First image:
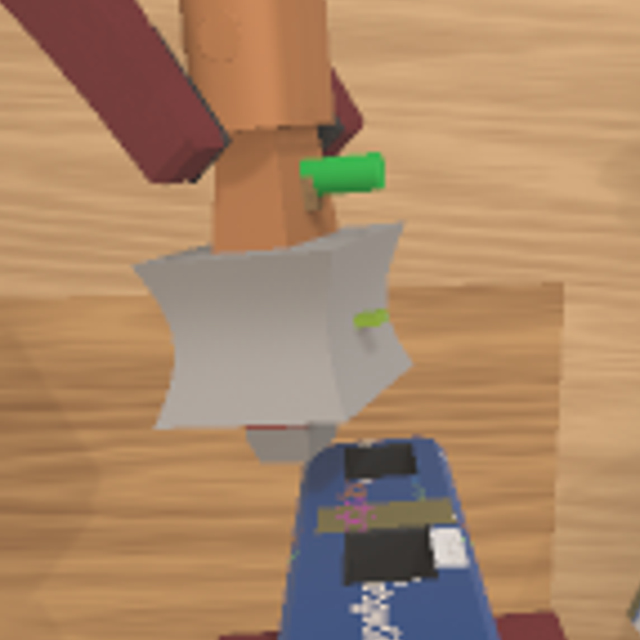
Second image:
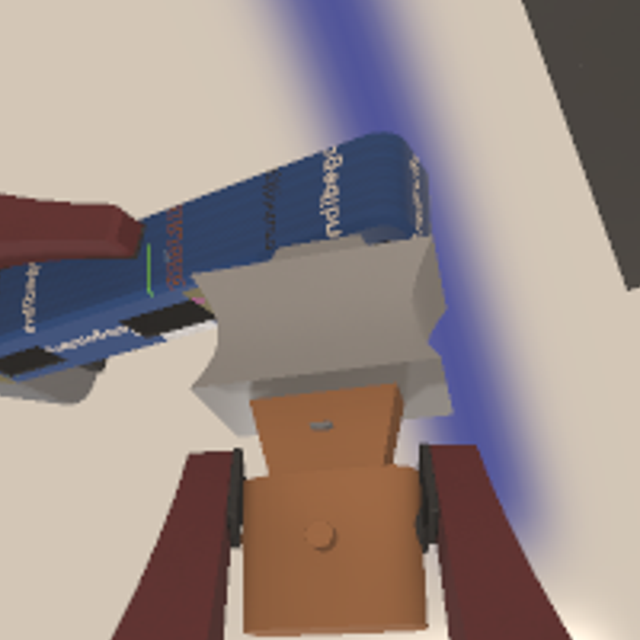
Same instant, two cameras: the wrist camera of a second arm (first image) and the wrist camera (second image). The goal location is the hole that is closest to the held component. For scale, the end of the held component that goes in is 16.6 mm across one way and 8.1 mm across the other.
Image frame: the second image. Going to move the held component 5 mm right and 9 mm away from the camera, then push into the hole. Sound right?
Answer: No. Twist the held component 15° counterclockwise, as seen from its rear end. Then make that move, and push it straight in.
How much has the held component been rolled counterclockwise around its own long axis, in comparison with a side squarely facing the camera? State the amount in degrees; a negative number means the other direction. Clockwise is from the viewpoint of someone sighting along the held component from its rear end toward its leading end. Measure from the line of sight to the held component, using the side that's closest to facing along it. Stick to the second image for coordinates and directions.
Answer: 11
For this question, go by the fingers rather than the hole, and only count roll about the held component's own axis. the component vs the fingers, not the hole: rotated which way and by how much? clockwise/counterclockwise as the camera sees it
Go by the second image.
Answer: counterclockwise, 11°
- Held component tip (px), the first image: (299, 450)
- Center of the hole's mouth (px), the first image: (380, 460)
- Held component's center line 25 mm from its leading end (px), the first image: (279, 248)
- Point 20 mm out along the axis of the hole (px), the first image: (369, 302)
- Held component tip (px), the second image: (322, 251)
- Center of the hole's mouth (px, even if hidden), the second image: (351, 266)
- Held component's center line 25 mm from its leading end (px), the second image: (327, 397)
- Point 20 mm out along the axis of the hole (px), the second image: (354, 375)
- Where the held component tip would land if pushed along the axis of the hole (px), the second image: (322, 238)
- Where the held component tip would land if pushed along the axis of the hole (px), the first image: (300, 467)
